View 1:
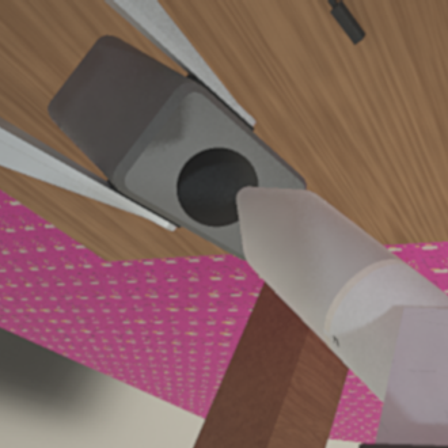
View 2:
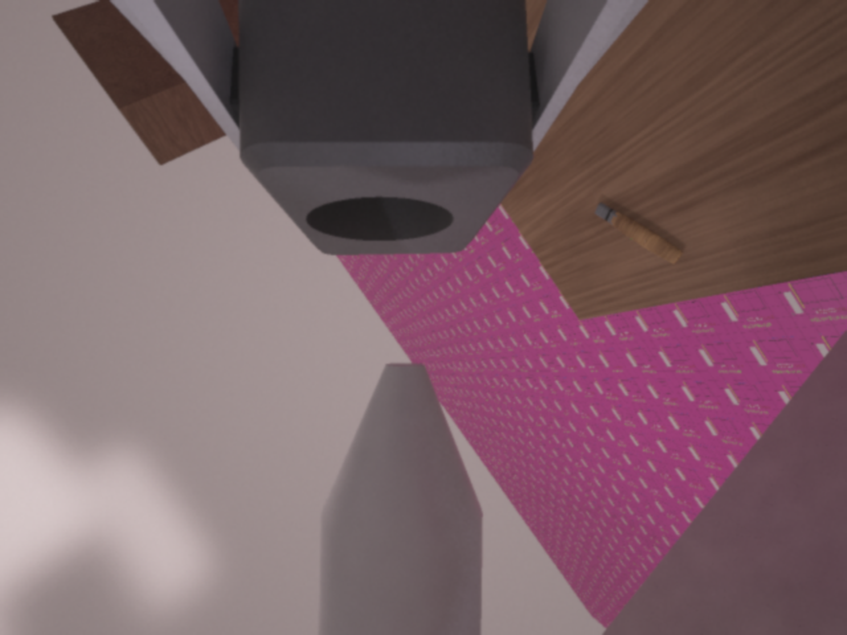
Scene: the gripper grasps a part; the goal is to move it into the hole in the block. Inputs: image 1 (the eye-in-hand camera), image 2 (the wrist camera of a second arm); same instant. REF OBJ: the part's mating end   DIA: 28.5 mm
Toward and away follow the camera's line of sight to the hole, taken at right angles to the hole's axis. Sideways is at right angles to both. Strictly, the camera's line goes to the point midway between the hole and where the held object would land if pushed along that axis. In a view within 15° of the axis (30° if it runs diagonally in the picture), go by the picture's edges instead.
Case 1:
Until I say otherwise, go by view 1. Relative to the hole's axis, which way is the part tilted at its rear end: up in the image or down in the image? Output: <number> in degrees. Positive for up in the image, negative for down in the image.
-3
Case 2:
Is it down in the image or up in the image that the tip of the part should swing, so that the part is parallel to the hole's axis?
Down
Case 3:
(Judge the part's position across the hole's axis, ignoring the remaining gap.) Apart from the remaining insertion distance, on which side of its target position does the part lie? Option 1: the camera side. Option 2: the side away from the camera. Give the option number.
1
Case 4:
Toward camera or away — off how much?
8.8 mm toward the camera.
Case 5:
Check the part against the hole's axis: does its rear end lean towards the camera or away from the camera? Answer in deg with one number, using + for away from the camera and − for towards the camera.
2
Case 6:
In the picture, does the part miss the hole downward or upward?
It misses upward in the picture.
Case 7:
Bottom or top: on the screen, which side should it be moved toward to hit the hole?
bottom
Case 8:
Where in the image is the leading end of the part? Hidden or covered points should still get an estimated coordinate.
(247, 197)
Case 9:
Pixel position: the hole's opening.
(220, 189)
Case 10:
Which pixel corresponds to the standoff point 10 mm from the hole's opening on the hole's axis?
(233, 199)
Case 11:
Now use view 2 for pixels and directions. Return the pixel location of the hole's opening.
(381, 222)
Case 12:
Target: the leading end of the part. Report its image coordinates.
(405, 364)
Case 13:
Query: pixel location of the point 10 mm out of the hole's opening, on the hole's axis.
(382, 270)
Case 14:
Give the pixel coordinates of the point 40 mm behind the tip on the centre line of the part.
(401, 588)
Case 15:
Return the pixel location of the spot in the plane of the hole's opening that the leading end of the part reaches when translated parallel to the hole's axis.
(400, 208)
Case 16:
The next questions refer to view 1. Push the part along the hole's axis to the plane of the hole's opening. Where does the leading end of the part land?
(206, 166)
